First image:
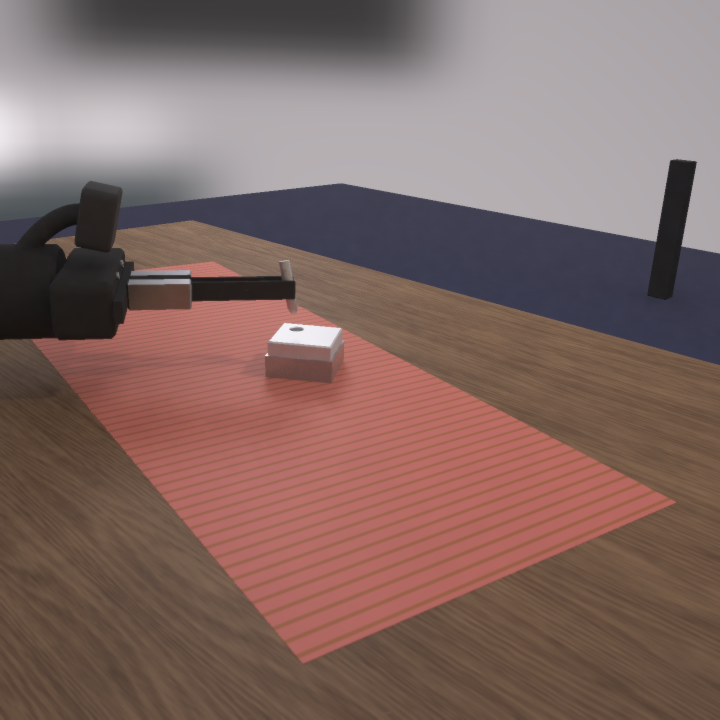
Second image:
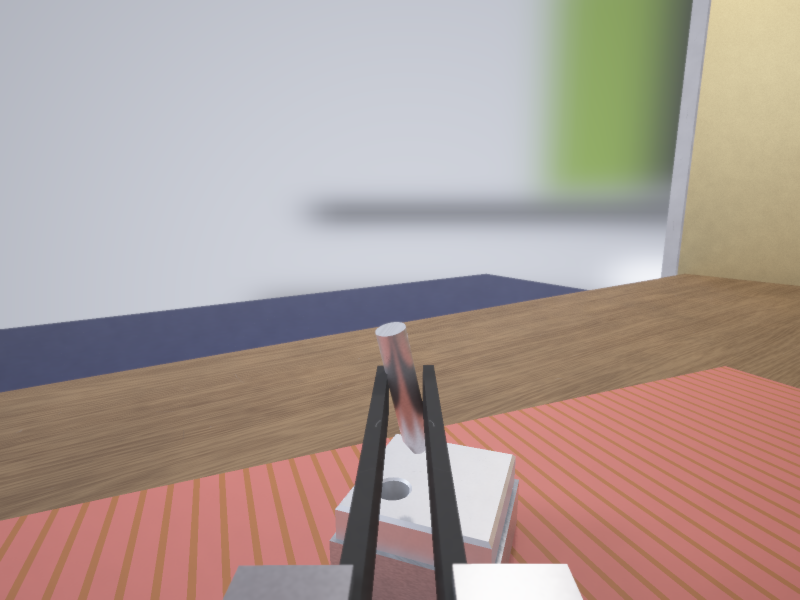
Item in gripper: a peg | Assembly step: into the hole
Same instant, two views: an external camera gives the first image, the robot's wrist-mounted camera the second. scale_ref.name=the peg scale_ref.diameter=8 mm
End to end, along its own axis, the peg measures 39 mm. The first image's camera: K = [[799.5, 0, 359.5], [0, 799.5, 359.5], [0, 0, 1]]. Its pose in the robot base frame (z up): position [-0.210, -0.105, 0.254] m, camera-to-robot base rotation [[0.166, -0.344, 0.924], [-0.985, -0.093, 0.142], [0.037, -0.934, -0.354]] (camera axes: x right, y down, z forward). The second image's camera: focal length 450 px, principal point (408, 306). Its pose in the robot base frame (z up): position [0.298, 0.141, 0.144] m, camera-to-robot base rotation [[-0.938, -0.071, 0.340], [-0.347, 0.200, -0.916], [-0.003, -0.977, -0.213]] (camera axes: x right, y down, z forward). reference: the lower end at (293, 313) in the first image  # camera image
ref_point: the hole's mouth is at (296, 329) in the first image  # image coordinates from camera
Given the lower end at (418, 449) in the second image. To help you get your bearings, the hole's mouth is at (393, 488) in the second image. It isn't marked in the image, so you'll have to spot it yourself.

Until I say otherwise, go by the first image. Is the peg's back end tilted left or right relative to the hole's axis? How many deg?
left, 11°

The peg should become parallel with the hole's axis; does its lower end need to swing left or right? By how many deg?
left, 11°

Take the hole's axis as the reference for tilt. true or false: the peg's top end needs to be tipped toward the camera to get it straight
true

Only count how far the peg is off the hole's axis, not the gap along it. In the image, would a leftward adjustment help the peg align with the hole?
No

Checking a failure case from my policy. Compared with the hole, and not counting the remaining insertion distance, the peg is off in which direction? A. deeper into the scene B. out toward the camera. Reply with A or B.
B

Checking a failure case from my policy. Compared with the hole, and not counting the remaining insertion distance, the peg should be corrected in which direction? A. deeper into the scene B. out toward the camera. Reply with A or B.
A
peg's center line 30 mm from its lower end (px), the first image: (286, 273)
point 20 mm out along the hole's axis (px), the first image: (296, 303)
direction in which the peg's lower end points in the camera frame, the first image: [0.17, 0.97, 0.20]
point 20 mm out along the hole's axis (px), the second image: (392, 427)
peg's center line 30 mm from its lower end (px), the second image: (397, 359)
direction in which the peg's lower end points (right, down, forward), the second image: [0.19, 0.91, 0.37]
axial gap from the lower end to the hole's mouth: 14.6 mm
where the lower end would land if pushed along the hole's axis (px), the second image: (418, 494)
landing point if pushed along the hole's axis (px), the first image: (293, 332)
